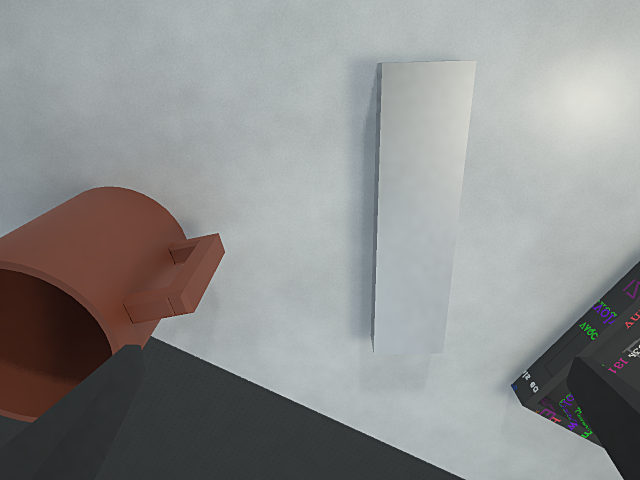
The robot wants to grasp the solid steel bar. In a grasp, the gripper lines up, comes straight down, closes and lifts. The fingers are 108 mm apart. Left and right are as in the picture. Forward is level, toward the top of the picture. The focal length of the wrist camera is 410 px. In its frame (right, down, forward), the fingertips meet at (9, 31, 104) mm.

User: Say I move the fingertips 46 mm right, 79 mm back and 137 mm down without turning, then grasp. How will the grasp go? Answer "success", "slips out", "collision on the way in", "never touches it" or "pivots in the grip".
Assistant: pivots in the grip
